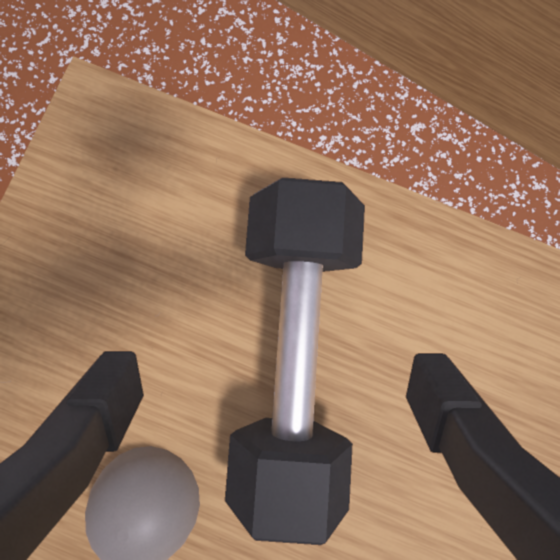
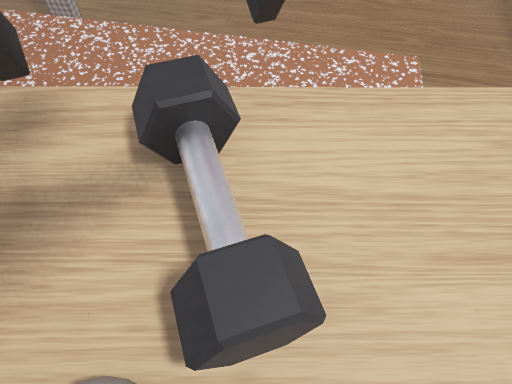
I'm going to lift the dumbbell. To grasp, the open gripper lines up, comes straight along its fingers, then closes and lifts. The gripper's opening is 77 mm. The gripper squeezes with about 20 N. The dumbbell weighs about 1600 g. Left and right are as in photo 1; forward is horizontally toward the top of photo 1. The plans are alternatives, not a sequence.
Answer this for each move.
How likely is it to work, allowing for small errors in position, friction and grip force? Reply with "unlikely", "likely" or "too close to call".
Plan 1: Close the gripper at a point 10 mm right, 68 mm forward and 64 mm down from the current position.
unlikely
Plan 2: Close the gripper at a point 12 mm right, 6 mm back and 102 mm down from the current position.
too close to call
